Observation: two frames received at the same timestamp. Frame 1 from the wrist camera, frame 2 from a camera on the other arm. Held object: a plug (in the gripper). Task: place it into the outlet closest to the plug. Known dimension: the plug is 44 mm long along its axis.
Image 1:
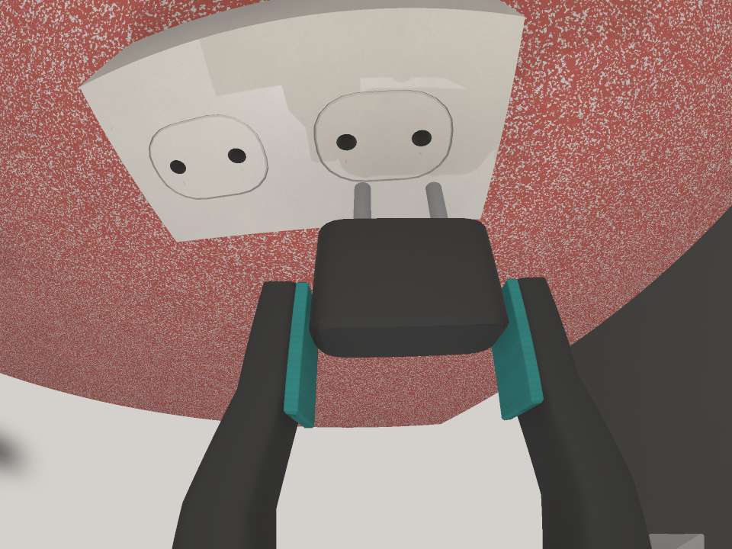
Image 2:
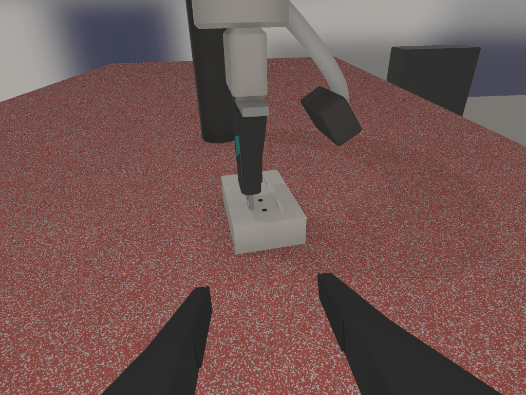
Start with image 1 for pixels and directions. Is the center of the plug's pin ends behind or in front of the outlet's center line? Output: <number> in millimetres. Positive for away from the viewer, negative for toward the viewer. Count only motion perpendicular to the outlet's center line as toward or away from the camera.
13
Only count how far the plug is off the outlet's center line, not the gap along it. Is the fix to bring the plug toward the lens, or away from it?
Toward the lens, 13 mm.
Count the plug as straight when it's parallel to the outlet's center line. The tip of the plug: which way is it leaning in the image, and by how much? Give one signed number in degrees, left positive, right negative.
-2°
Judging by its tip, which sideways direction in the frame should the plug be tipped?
Left
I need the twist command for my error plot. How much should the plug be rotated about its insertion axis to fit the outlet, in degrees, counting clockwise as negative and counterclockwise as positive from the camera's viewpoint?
2°
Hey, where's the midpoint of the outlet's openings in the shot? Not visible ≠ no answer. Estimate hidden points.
(384, 139)
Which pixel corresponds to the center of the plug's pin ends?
(398, 186)
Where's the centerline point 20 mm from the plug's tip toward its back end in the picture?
(403, 244)
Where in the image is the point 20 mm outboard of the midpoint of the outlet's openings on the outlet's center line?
(390, 193)
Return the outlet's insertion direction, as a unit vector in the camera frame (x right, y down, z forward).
[-0.04, -0.84, 0.54]
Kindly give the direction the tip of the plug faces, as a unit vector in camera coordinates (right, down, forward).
[-0.01, -0.83, 0.55]
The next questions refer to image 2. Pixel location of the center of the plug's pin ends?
(250, 204)
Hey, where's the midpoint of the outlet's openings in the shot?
(262, 205)
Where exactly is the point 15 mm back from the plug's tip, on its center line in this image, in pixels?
(249, 189)
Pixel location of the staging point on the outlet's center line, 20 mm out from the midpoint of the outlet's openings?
(261, 186)
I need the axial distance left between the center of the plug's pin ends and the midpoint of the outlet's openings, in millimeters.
4
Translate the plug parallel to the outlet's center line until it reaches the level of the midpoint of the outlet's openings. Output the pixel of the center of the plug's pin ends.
(250, 208)
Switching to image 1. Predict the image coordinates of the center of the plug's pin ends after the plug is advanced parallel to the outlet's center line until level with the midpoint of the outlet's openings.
(396, 175)
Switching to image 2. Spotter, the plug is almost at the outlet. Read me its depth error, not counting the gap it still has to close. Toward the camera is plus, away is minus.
+5 mm
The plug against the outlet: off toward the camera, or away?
toward the camera
